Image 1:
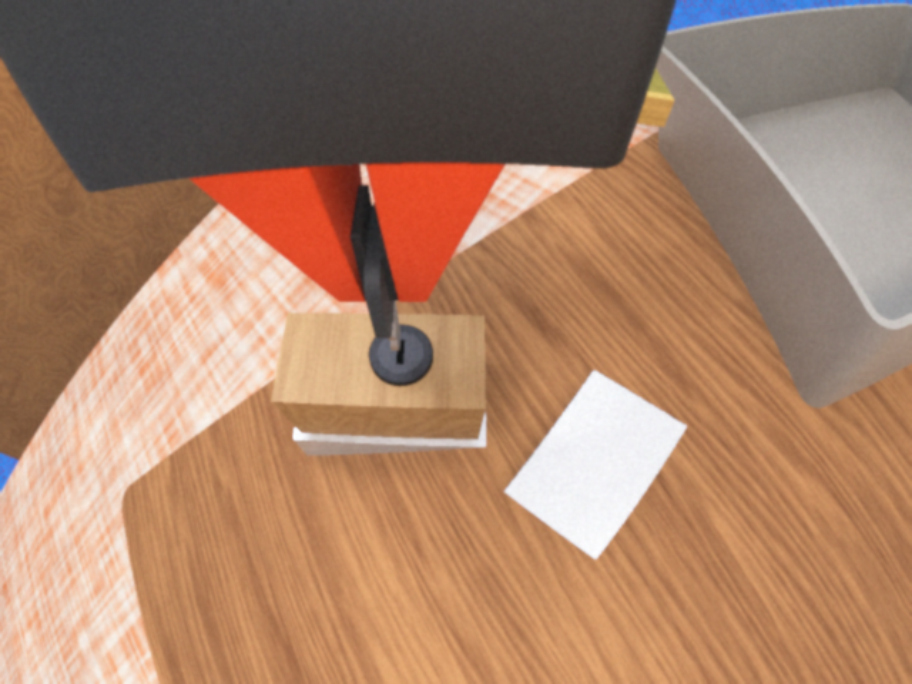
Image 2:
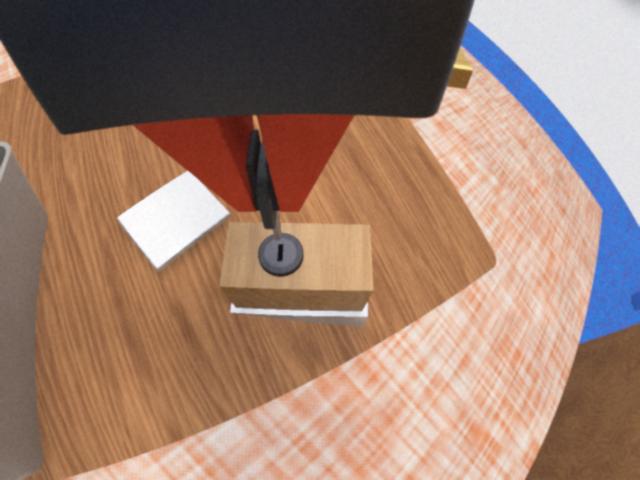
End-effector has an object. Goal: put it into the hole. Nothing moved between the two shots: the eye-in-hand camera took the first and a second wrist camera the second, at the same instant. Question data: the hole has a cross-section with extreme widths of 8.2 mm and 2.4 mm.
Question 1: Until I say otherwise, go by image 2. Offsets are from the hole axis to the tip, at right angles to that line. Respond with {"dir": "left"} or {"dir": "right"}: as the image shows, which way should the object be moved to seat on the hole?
{"dir": "left"}
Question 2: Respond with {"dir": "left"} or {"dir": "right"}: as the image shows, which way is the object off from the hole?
{"dir": "right"}
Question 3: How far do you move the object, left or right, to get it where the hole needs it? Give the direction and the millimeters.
1 mm left
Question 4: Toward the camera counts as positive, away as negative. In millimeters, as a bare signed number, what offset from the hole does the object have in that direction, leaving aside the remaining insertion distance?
-3
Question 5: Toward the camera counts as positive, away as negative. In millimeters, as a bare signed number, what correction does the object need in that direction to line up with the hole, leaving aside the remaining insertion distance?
3
